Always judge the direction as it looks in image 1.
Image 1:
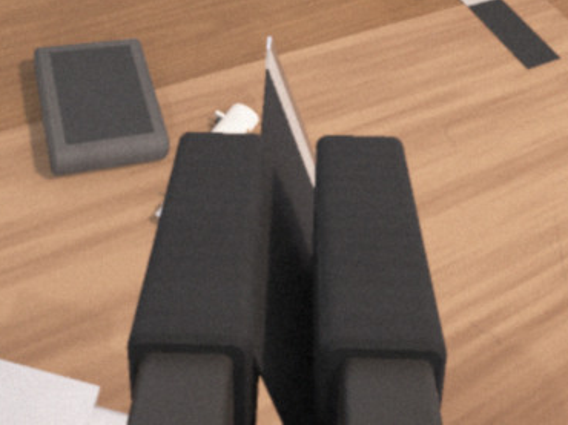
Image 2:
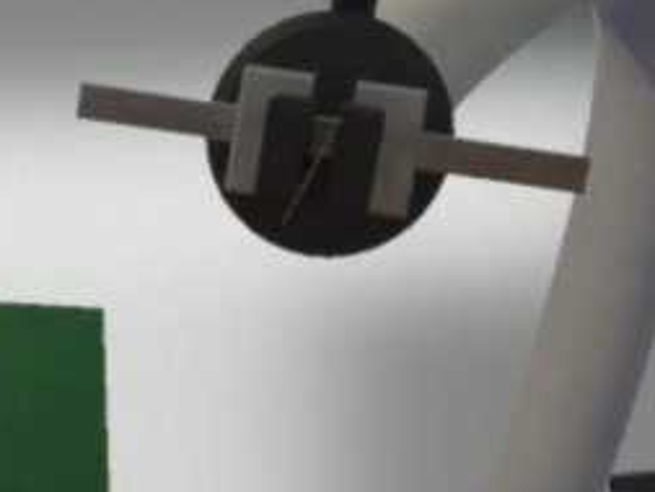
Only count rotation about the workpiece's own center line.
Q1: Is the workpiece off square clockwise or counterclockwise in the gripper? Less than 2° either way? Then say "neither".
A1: counterclockwise
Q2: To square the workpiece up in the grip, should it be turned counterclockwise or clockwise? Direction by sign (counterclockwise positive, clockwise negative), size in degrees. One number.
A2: -19
